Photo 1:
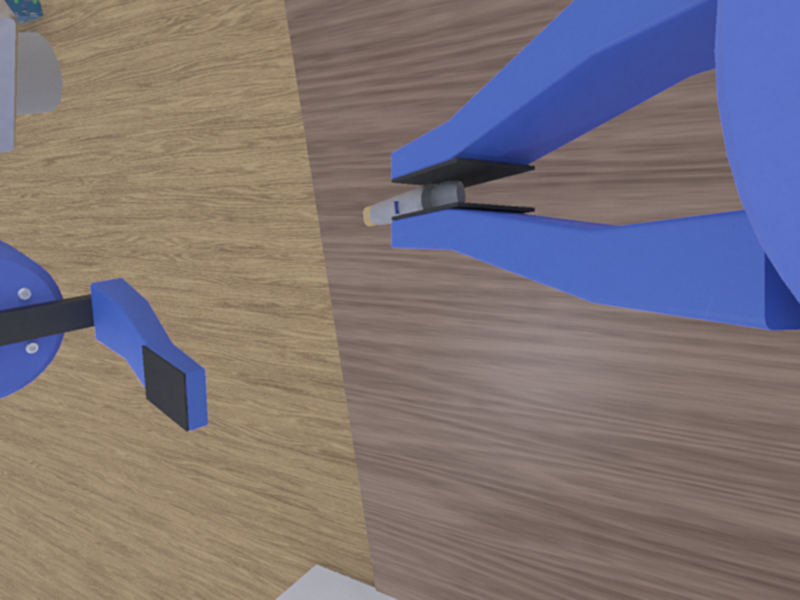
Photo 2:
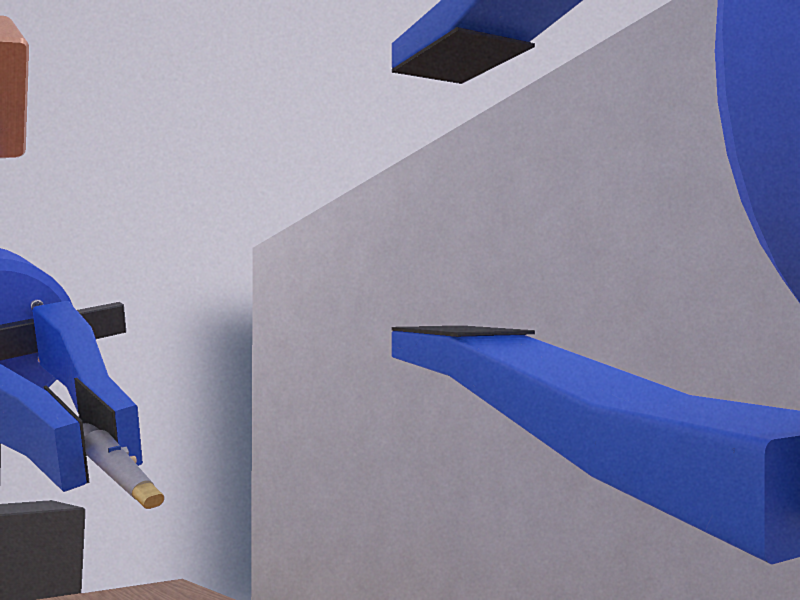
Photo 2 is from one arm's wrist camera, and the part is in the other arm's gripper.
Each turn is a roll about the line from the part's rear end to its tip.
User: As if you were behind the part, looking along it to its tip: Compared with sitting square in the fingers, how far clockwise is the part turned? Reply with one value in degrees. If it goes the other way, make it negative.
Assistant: -6.4
